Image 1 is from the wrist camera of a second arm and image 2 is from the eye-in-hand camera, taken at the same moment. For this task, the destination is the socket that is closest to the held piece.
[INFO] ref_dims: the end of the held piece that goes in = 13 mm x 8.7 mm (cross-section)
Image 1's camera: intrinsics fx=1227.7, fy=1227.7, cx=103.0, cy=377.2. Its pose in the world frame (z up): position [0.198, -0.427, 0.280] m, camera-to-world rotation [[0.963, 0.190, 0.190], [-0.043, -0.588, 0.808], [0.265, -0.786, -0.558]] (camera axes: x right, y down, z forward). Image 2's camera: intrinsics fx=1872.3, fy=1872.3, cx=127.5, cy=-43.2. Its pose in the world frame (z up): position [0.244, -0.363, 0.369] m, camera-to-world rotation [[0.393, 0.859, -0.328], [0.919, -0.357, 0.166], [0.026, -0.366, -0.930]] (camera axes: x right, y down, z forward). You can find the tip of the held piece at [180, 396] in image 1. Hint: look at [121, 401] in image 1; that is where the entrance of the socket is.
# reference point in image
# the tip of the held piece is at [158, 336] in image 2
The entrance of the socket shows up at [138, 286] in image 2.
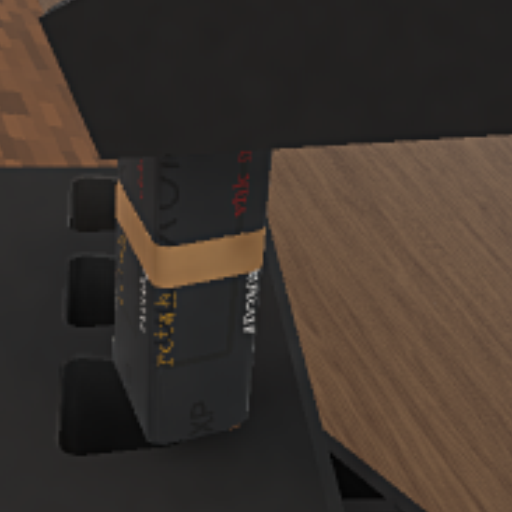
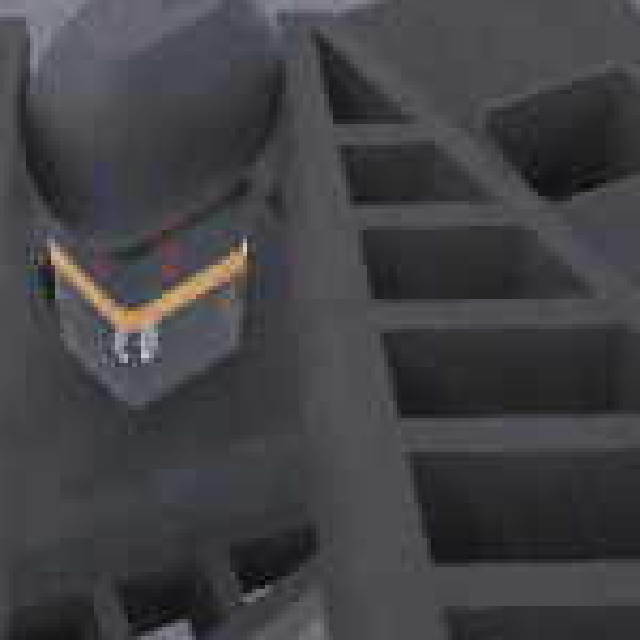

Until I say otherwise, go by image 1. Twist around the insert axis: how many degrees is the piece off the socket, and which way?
12°, counterclockwise

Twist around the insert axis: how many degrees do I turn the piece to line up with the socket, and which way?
12°, clockwise
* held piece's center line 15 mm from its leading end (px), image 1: [189, 229]
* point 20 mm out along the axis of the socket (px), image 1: [124, 172]
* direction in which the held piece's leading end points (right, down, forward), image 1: [-0.01, 0.84, 0.54]
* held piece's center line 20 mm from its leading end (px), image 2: [155, 211]
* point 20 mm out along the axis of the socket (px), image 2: [132, 155]
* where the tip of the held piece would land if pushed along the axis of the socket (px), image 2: [158, 339]
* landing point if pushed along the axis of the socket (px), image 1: [180, 402]
